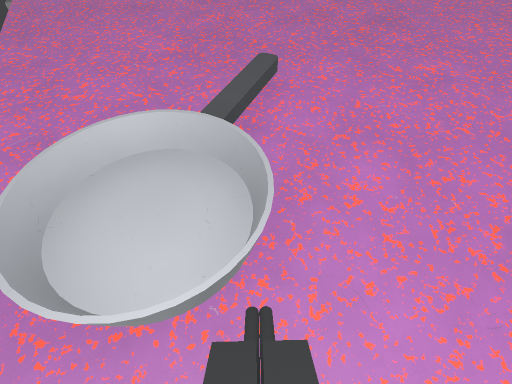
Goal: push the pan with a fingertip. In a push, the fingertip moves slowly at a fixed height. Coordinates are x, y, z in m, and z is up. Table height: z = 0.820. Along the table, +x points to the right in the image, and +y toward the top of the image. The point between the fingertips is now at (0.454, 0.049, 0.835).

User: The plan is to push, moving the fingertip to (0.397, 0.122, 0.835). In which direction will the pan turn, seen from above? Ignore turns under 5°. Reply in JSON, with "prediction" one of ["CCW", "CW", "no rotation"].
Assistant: {"prediction": "no rotation"}

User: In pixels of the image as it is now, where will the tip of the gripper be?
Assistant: (169, 210)

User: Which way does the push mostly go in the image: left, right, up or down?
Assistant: up

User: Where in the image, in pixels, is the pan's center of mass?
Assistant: (158, 199)

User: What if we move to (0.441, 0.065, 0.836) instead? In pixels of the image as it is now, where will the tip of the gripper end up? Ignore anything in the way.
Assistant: (234, 293)

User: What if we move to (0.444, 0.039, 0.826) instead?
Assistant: (239, 354)

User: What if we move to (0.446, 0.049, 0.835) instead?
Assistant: (243, 326)
